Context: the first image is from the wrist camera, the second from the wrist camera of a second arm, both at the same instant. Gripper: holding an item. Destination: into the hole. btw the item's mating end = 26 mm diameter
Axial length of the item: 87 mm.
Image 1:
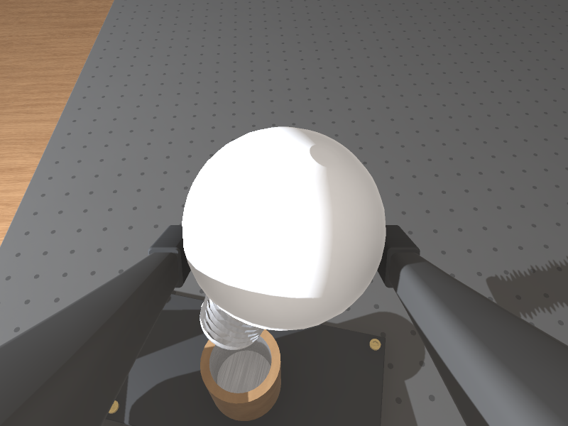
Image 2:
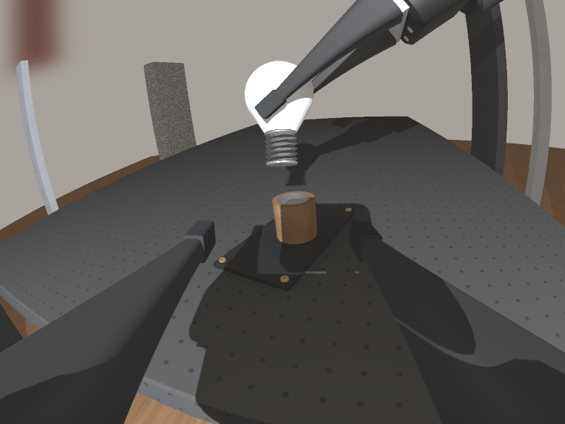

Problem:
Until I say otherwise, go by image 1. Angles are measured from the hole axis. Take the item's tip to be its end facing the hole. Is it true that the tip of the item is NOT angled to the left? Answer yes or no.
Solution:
no

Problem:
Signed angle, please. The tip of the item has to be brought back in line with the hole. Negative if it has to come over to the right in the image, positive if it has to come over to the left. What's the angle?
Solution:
-20°

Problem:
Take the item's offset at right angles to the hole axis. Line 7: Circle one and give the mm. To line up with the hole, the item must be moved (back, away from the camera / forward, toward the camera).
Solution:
Forward, toward the camera, 6.2 mm
